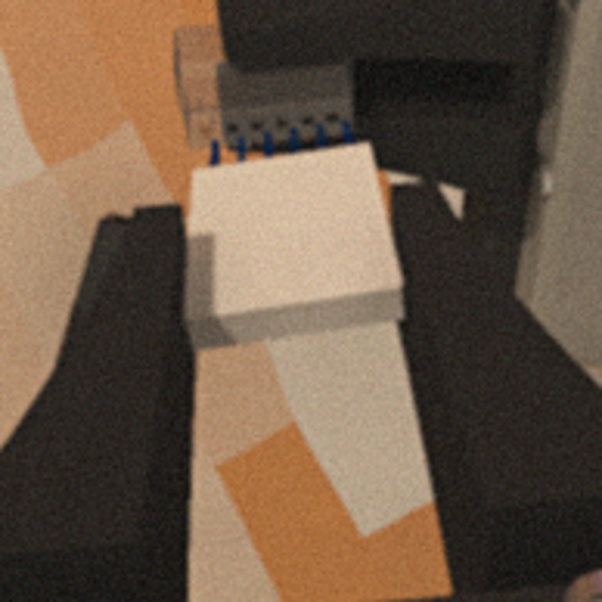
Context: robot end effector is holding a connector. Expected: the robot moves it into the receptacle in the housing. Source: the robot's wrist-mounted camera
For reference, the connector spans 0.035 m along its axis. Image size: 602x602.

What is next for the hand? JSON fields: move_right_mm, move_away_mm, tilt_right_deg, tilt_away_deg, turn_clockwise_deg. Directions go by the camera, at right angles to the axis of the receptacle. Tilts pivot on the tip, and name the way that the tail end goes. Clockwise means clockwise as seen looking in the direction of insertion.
{"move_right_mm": -1.3, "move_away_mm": 1.7, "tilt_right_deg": 1, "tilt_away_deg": 5, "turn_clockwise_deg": 4}
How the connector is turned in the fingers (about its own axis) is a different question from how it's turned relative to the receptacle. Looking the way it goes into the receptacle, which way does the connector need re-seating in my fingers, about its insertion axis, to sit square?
Clockwise
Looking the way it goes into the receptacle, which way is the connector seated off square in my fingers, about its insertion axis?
Counterclockwise
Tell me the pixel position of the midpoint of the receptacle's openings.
(270,126)
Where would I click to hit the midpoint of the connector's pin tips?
(280,133)
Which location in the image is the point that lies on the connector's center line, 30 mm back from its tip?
(293,286)
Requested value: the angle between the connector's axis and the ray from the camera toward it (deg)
31.3°
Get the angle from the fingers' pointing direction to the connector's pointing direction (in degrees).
0.0°
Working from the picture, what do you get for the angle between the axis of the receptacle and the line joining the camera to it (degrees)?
35.5°
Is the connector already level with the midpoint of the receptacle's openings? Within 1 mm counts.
No
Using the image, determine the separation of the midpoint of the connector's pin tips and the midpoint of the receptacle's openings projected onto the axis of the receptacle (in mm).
4 mm
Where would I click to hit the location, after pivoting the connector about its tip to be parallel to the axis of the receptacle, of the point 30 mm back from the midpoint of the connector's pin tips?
(302,303)
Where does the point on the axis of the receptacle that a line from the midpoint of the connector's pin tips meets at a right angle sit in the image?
(272,144)
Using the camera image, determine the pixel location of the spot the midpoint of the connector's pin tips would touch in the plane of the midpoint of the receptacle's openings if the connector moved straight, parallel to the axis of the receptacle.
(278,114)
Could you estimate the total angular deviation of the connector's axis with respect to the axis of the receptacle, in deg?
4.9°
